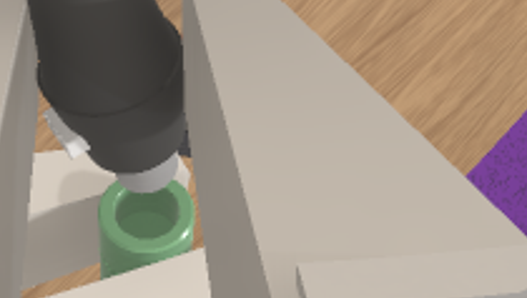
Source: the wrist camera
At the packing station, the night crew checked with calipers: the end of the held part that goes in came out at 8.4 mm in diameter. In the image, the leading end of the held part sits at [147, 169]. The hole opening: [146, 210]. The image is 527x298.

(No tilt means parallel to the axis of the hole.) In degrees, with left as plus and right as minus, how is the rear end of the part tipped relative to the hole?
+13°
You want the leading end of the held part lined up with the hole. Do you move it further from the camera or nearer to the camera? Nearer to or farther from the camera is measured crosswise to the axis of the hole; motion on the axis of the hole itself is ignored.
Nearer
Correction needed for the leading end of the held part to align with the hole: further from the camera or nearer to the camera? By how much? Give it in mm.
2.9 mm nearer
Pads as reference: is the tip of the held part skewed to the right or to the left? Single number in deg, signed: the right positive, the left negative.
13
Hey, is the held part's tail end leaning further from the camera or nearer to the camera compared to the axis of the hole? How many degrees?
4 degrees further
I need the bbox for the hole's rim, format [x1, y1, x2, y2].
[113, 183, 179, 238]
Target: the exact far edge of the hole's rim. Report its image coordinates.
[147, 183]
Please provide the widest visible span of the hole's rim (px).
66
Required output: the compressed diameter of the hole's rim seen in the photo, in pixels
55
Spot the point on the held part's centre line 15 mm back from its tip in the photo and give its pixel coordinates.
[121, 95]
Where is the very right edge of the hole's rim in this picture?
[179, 210]
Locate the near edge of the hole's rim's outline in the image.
[145, 238]
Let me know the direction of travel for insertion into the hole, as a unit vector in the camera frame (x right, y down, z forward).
[0.01, 0.74, 0.68]
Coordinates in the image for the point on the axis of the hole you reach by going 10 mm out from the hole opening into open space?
[147, 169]
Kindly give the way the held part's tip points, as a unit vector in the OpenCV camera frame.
[0.23, 0.77, 0.60]
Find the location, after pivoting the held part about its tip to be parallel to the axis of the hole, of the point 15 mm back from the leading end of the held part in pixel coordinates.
[149, 100]
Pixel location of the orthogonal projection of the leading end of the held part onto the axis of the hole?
[146, 187]
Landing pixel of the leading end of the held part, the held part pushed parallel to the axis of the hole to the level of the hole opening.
[147, 192]
